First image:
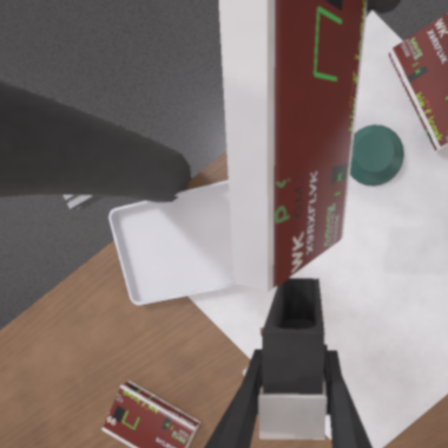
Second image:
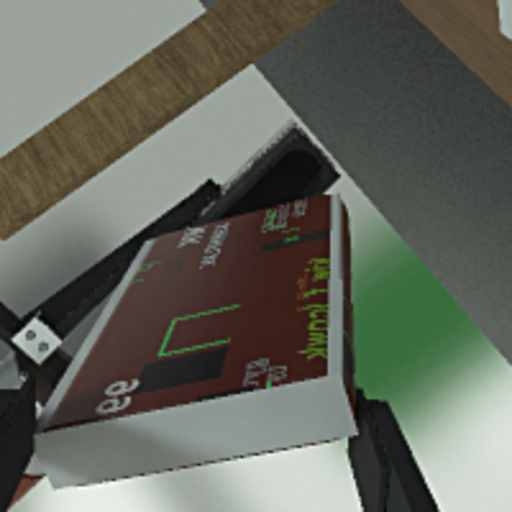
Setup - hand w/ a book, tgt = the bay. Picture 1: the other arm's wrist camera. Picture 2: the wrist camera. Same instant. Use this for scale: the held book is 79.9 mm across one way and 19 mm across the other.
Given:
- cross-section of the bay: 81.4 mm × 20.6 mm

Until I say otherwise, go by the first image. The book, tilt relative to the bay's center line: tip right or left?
left

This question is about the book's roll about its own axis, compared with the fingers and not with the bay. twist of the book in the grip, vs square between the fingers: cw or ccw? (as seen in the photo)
ccw

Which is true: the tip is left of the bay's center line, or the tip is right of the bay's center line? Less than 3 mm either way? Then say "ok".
ok

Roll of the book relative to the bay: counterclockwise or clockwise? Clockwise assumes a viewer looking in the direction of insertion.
clockwise

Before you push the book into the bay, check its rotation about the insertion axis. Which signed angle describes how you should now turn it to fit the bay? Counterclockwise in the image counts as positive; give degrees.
+27°

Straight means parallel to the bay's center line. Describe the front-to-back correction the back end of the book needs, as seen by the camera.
Leaning away from the camera
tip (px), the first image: [297, 256]
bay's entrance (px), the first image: [297, 298]
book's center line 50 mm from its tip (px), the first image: [302, 151]
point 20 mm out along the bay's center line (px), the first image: [297, 261]
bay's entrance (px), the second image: [245, 225]
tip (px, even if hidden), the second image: [247, 236]
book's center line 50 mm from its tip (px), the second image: [230, 296]
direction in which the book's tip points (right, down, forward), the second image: [0.10, -0.38, 0.92]
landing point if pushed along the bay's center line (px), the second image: [247, 224]
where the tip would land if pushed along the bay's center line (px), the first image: [297, 298]
